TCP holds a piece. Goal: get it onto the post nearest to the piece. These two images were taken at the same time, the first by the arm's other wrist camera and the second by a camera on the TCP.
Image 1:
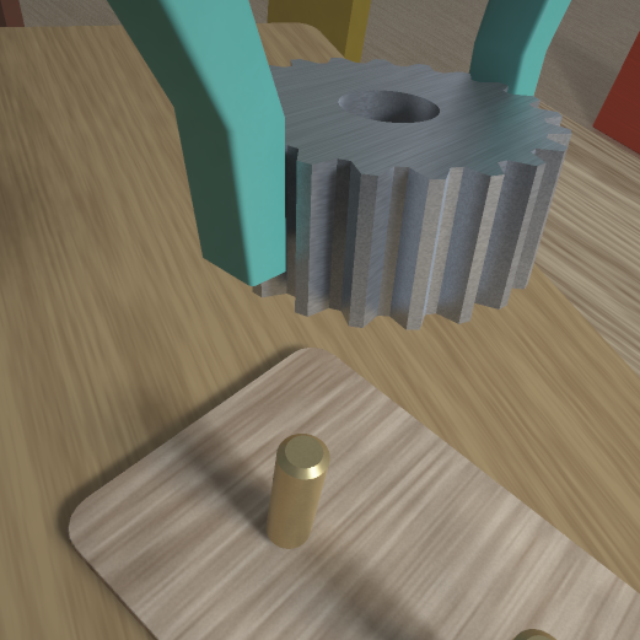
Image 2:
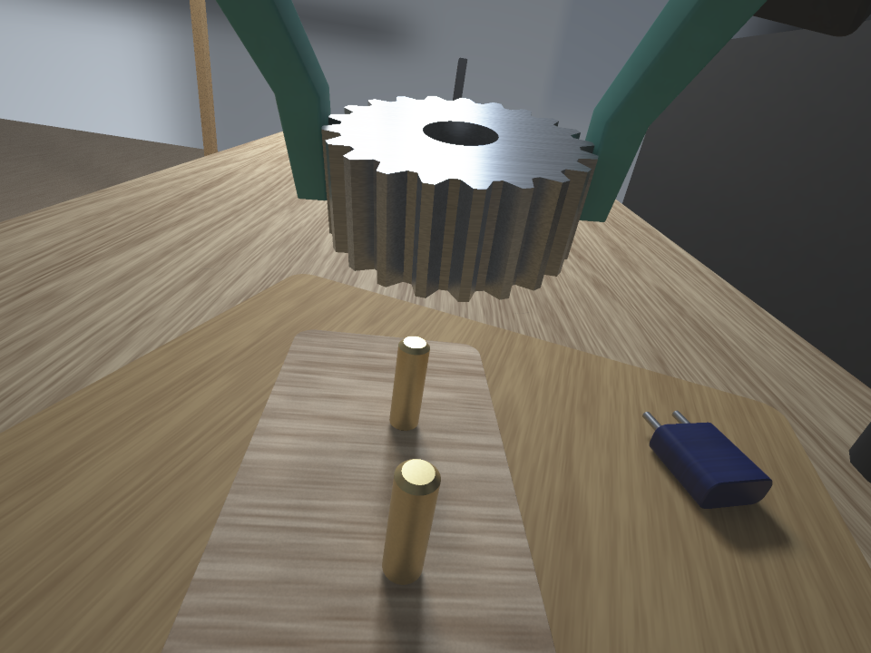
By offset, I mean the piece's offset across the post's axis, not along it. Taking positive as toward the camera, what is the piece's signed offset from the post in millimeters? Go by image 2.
-4.1 mm
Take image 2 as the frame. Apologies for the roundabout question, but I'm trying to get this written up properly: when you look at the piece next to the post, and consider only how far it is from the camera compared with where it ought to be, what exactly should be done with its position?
Move it closer to the camera
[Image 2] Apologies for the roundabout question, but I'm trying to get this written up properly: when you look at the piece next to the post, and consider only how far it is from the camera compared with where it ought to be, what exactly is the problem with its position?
It's too far from the camera
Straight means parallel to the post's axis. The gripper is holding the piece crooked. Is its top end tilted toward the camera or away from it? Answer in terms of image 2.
toward
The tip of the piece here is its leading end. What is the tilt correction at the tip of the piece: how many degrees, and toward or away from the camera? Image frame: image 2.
11° toward the camera
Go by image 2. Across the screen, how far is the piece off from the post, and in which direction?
2.1 mm to the left
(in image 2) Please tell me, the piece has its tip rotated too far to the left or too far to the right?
Too far to the right.
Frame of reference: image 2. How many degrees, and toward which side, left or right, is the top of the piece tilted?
2 degrees, left
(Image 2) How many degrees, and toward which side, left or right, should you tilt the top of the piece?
2 degrees, right
